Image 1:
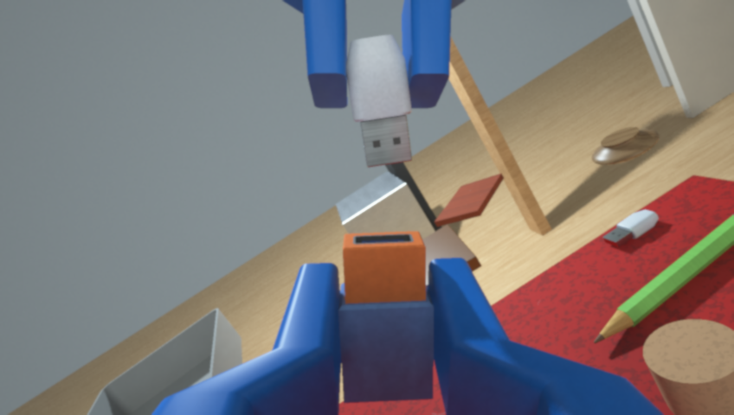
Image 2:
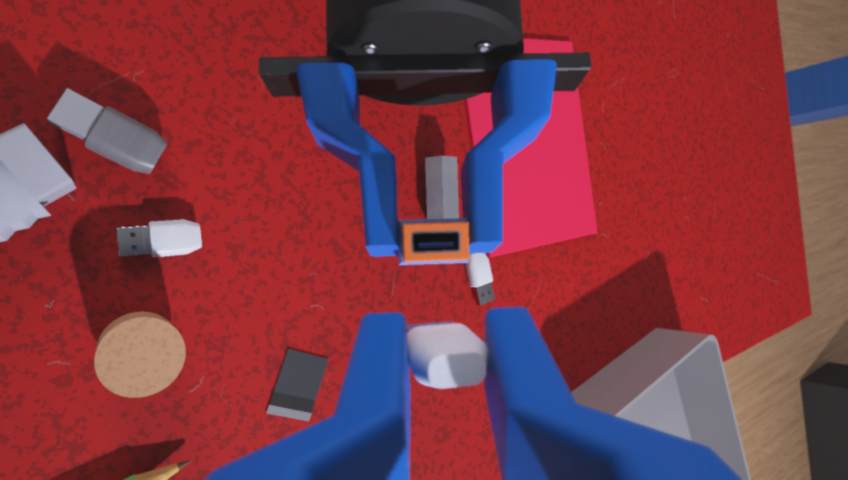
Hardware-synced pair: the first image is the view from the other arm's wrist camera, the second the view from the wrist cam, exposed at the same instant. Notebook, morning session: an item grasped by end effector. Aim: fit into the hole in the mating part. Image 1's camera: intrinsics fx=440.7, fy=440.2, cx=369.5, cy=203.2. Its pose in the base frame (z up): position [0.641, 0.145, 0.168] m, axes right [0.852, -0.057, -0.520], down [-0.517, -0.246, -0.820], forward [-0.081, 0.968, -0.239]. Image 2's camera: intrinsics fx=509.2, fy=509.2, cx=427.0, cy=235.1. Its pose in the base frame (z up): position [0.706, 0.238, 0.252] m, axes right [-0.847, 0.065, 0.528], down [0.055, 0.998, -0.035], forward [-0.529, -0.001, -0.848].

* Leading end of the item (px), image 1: [389, 163]
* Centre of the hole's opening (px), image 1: [382, 239]
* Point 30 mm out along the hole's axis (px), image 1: [379, 103]
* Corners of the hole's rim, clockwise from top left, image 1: [355, 236], [409, 234], [411, 241], [355, 243]
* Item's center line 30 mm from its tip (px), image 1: [372, 45]
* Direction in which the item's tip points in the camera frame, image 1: [0.15, 0.97, 0.21]
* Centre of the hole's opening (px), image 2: [436, 241]
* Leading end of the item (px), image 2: [429, 331]
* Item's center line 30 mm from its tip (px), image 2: [455, 367]
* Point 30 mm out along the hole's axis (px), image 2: [444, 243]
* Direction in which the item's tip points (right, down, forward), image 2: [-0.16, -0.04, 0.99]
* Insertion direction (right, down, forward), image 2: [-0.04, 0.00, 1.00]
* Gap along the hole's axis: 0.0137 m
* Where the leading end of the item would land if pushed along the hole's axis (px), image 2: [427, 322]
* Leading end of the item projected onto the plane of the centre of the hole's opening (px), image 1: [390, 212]

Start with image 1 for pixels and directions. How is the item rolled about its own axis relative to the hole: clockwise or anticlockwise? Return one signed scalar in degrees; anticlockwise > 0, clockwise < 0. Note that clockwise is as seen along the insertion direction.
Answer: 1

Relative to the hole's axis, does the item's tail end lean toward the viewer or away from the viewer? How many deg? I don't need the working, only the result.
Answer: Away, 2°

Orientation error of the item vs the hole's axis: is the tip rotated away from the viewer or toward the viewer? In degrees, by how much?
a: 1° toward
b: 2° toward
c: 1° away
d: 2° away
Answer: b

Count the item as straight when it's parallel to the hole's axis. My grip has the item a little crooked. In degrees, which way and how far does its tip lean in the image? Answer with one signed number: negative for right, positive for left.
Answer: -7°

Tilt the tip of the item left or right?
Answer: Left

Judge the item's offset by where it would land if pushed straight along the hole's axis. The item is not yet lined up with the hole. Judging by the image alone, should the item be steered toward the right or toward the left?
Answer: Toward the left

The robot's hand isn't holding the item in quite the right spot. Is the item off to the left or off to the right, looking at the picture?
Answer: It's off to the right.

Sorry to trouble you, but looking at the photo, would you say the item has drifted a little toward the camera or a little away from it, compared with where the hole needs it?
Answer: away

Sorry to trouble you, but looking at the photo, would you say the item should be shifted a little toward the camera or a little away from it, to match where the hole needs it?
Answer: toward
